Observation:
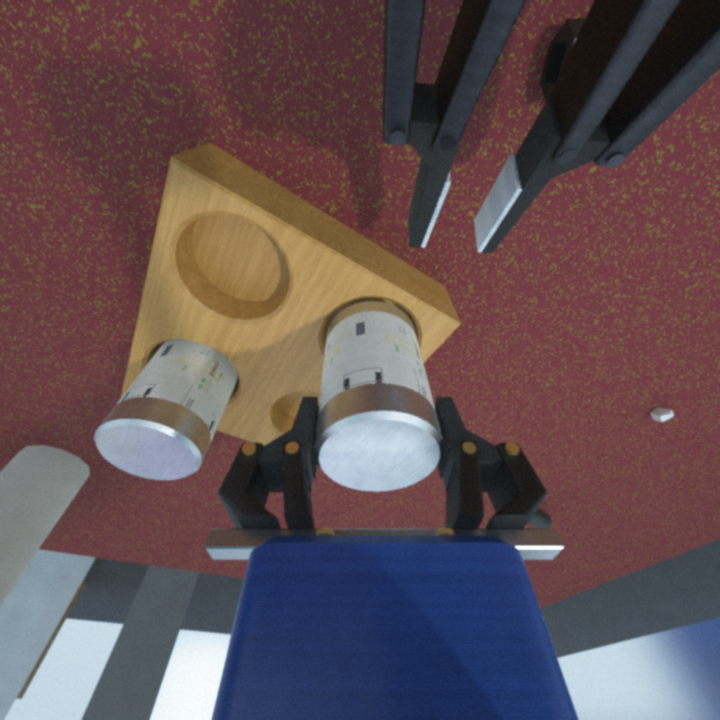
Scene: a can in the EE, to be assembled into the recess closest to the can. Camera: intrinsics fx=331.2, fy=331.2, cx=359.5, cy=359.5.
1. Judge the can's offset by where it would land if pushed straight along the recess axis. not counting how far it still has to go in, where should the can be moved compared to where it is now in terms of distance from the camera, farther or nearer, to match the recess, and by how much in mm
farther, 3 mm
